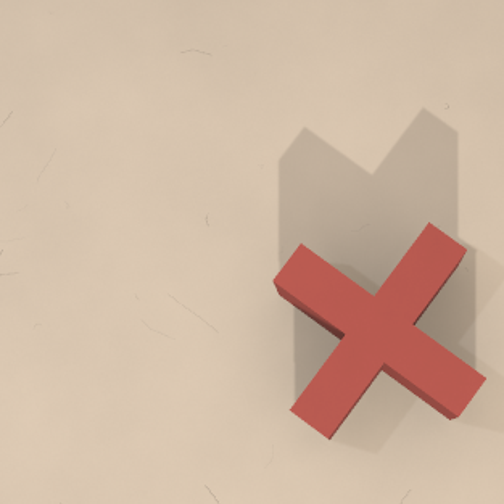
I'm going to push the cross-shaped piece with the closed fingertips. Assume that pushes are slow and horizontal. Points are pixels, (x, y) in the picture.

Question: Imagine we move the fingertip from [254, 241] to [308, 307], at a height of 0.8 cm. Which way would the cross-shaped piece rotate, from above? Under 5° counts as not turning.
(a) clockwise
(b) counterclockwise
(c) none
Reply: b
